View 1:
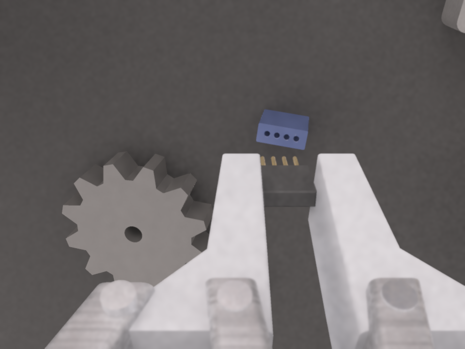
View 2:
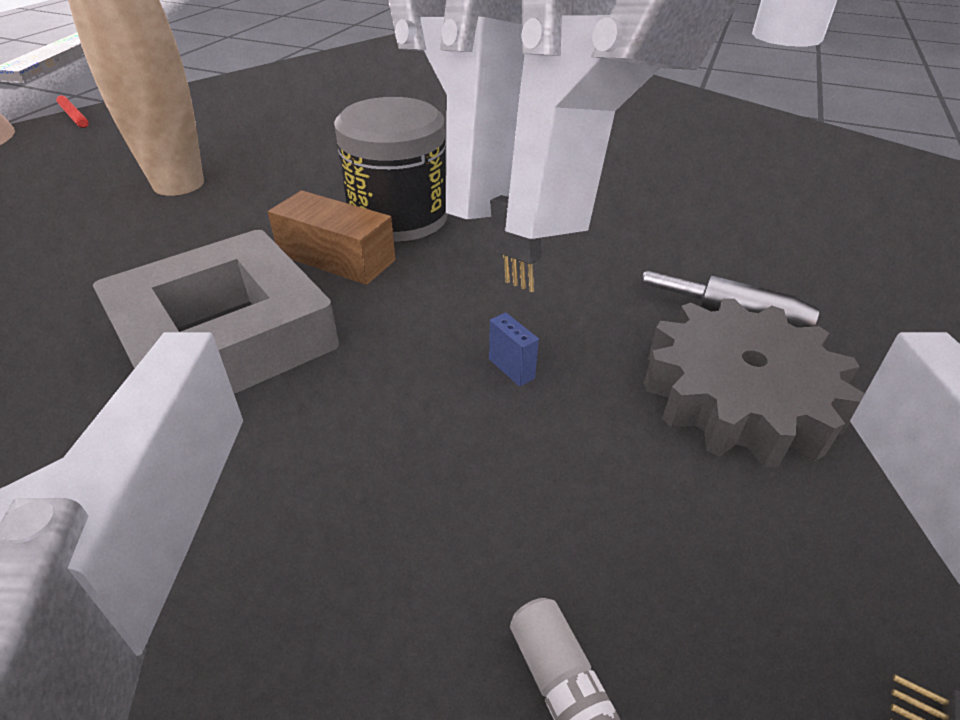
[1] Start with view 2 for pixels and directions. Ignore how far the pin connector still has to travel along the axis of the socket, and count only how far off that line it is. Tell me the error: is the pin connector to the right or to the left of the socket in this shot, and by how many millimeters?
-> To the right, 1 millimeter
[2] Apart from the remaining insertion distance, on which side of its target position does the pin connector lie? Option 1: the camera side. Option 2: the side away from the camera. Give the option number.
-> 2
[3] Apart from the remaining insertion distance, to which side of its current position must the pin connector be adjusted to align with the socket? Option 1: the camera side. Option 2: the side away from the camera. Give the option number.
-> 1
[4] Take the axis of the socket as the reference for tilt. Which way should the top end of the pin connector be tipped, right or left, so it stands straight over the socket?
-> It should be tipped right.
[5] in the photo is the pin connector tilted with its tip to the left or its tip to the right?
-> right
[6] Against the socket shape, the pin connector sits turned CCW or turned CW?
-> CCW
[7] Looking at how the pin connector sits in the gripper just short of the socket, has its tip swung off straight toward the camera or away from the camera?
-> Its tip has swung 8° toward the camera.
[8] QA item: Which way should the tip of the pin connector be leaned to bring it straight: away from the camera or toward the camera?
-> The tip should be leaned 8° away from the camera.
